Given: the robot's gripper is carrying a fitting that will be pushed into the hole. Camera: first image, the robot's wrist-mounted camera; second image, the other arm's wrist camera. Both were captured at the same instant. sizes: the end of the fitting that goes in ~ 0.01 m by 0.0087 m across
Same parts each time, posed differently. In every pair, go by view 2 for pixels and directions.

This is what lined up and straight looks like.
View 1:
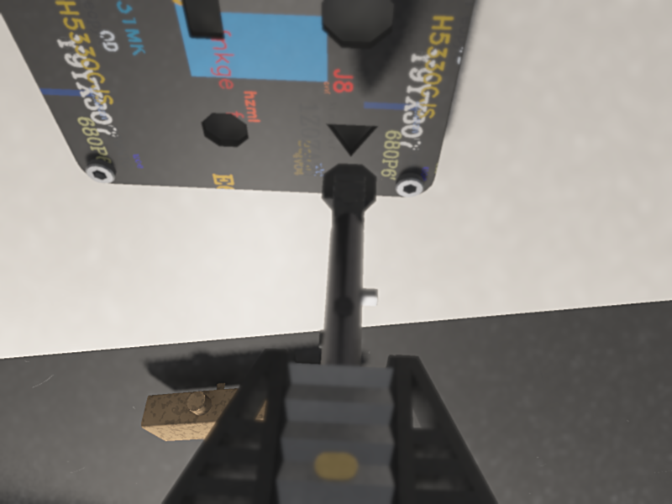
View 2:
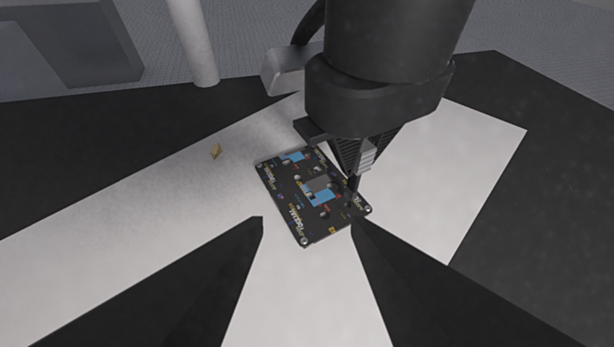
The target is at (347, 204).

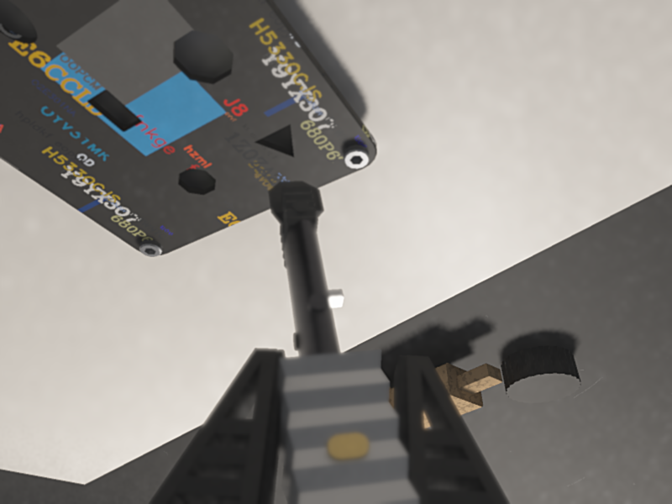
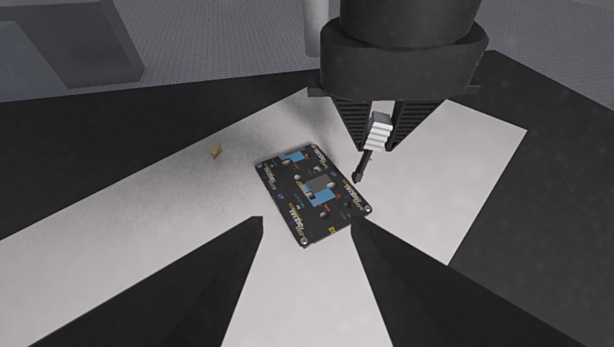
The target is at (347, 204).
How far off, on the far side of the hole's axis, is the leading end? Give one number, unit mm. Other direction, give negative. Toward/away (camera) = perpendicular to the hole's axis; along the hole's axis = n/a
9.5
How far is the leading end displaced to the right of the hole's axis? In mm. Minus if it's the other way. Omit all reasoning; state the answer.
1.7
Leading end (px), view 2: (354, 182)
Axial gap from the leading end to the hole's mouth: 22.8 mm

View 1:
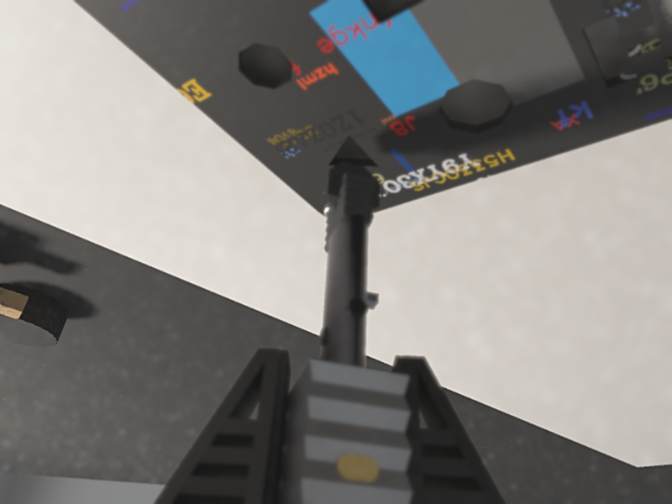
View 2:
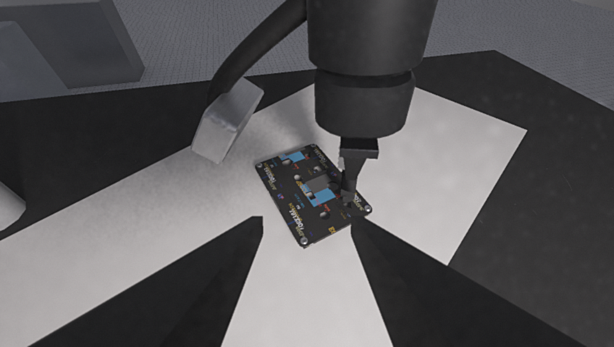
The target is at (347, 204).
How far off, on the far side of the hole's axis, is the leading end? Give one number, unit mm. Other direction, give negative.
0.1
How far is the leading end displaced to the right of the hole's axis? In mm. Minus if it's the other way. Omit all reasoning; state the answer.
-1.5
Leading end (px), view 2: (346, 201)
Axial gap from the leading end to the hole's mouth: 4.4 mm
